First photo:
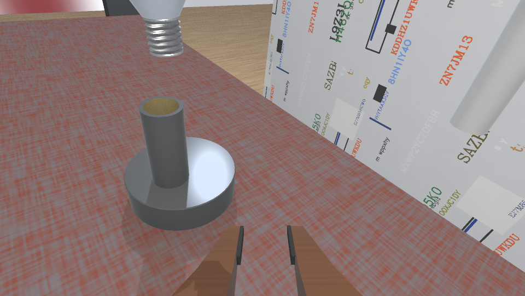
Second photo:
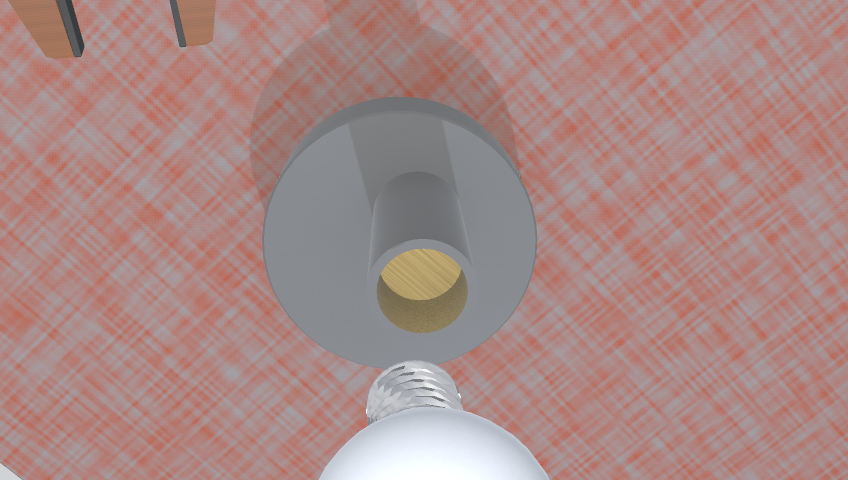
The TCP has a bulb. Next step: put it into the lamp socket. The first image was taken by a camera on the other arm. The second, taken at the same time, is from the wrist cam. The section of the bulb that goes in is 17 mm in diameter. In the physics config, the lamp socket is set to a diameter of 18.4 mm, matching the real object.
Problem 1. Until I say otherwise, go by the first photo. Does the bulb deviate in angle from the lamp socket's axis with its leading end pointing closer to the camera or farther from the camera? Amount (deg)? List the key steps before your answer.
If it were straight, the bulb would be seen about 71° from end-on
It's seen about 72° from end-on
Its rear end leans 72 - 71 = 1° farther from the camera, so its leading end points closer to the camera
So: closer, 1°

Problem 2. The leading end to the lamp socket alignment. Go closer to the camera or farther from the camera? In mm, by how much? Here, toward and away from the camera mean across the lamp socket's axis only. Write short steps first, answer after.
The first photo: leading end at (167, 52), lamp socket at (161, 105)
The second photo: leading end at (413, 400), lamp socket at (422, 291)
Let g be the gap along the axis, d the offset away from the first photo's camera, and s the offset to the right in the first photo
s ≈ 6.1 mm
In the first photo it looks 26.4 mm out along the axis: 0.87 g + 0.49 d - 0.01 s = 26.4
In the second photo it looks 19.1 mm out along the axis: 0.39 g + 0.87 d + 0.31 s = 19.1
Solving: g = 25.8 mm, d = 8.2 mm
So: closer, 8.2 mm

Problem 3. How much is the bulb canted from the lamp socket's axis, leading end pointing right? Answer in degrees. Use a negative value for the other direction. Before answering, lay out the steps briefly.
Leading end at (167, 52)
20 mm back along its center line: (159, 8)
If it were straight, that would be at (162, 8)
The difference has a component of 2.5 px left
At about 2.31 px/mm, that's 2.5 / 2.31 = 1.1 mm
Its rear end leans asin(1.1 / 20) = 3° that way, so its leading end points right
So: 3

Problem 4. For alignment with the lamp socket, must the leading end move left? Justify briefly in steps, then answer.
Leading end at (167, 52), lamp socket at (161, 105)
Gap along the axis ≈ 25.5 mm
Pushed straight in, it lands at (172, 97)
Its miss has a component of 11.7 px right
Scale that way ≈ 1.93 px/mm
Offset = 11.7 / 1.93 = 6.1 mm
So: yes
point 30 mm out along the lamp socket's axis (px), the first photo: (153, 48)
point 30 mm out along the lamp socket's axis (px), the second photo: (426, 360)
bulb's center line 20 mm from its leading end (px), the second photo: (422, 464)
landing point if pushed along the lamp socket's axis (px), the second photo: (411, 337)

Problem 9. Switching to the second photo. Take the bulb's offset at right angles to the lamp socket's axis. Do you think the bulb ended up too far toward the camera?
No

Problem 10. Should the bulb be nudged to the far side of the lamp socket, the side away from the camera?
No

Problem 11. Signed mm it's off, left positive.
2.7 mm
